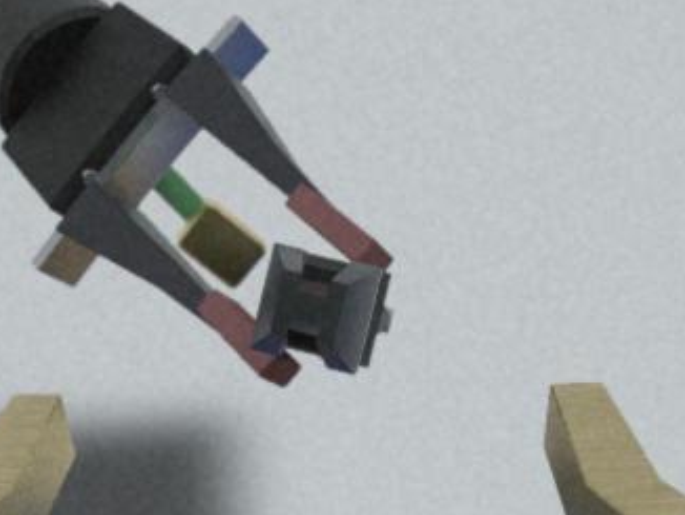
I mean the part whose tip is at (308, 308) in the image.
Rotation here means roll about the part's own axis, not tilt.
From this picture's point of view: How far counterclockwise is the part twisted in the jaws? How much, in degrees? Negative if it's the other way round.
26.7
